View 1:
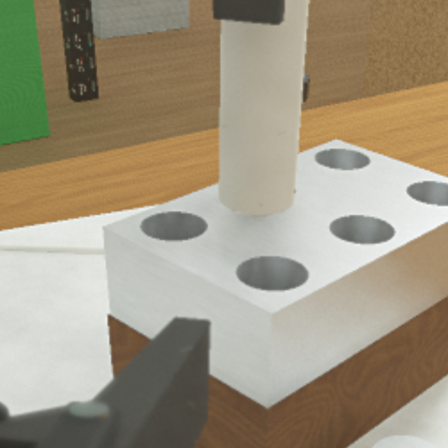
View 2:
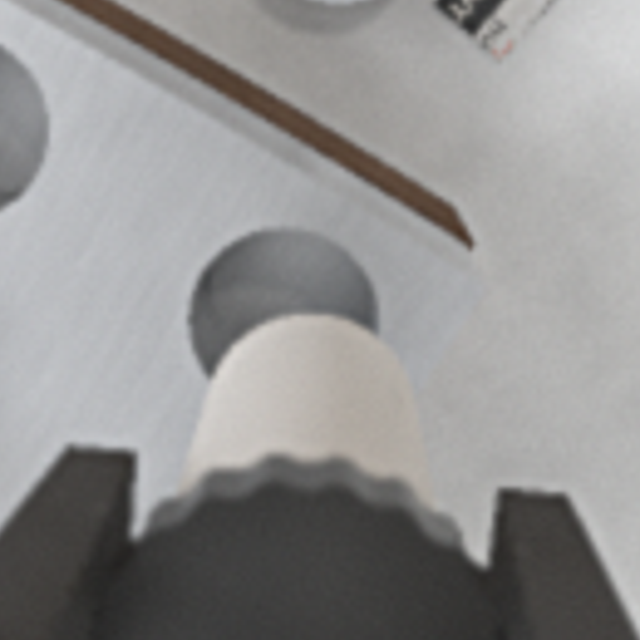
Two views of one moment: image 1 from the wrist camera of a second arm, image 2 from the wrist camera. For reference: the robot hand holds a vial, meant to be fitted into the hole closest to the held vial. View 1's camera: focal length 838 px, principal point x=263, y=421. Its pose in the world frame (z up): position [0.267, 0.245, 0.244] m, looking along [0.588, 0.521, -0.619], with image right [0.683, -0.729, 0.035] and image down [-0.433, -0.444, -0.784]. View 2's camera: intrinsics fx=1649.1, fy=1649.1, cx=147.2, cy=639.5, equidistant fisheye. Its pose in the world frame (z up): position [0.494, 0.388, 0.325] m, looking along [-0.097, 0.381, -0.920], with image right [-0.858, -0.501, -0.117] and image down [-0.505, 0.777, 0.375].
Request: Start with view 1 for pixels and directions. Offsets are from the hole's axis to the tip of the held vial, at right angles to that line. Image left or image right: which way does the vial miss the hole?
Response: Image left

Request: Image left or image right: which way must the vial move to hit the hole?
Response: Image right

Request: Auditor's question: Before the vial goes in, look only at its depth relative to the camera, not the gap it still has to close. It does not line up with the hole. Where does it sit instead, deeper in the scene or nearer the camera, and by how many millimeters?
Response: Nearer the camera, 3 mm

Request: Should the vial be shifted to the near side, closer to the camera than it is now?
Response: No

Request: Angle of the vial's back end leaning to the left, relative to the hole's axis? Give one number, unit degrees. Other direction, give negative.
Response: -1
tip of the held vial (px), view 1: x=256, y=200
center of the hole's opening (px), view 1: x=272, y=273
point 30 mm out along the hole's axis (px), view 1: x=276, y=197
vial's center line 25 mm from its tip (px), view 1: x=259, y=129
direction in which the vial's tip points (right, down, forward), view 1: [-0.05, 0.78, 0.63]
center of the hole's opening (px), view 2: x=283, y=322
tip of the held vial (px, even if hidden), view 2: x=311, y=415
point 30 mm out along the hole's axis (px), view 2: x=274, y=368
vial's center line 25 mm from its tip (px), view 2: x=308, y=467
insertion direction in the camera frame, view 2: [0.12, -0.37, 0.92]
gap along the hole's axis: 30 mm
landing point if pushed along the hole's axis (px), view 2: x=315, y=364
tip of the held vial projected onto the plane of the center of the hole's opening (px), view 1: x=254, y=276
